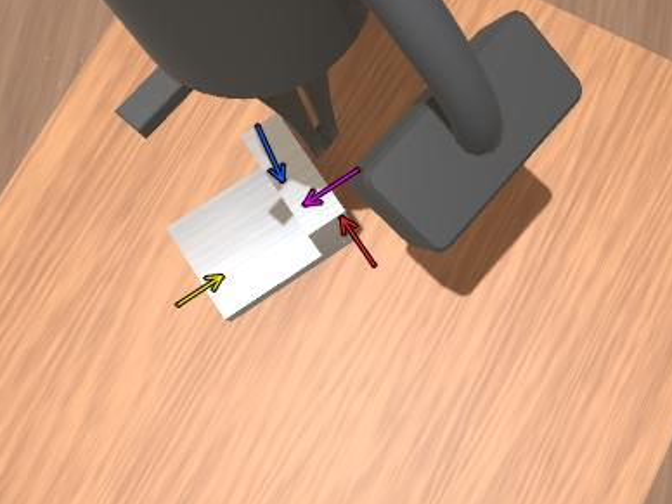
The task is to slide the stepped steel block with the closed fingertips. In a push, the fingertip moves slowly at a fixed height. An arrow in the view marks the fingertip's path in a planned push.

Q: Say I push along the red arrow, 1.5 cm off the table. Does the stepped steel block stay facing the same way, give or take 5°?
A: No
